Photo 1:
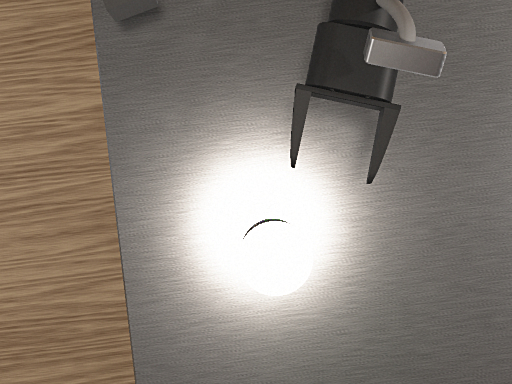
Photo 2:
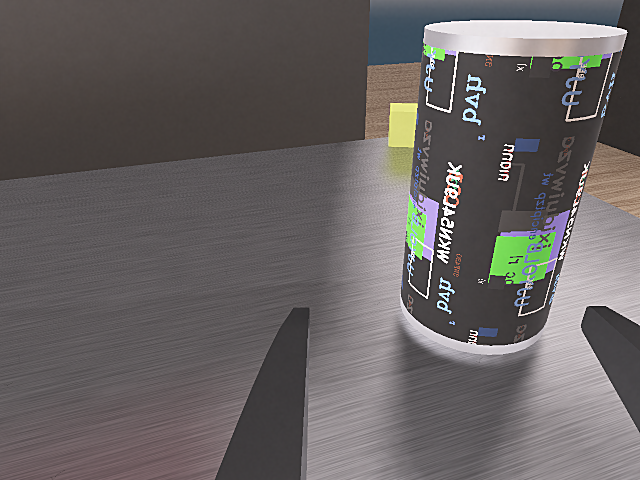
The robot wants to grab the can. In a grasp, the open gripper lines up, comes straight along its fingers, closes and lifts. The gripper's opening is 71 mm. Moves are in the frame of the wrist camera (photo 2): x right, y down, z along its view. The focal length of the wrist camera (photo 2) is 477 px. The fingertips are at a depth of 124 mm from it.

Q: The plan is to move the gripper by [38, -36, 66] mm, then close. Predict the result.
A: It's held firmly, and lifts cleanly.

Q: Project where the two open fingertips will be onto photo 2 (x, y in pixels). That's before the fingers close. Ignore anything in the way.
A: [407, 200] and [586, 199]

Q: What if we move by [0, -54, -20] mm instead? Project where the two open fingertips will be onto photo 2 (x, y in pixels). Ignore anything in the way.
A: [307, 84] and [633, 82]

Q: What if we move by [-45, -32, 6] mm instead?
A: [145, 198] and [406, 196]
